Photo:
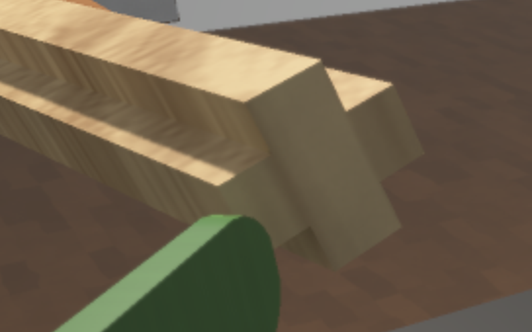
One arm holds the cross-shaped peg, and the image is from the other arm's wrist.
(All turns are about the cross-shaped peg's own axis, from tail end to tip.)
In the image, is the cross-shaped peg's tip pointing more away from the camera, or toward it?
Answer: Toward
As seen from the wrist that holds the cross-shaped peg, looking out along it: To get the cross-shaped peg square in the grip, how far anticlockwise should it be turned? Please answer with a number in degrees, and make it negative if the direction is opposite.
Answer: 17.7
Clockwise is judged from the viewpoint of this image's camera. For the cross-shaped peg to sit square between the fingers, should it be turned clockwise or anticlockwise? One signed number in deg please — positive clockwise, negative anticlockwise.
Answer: 17.7
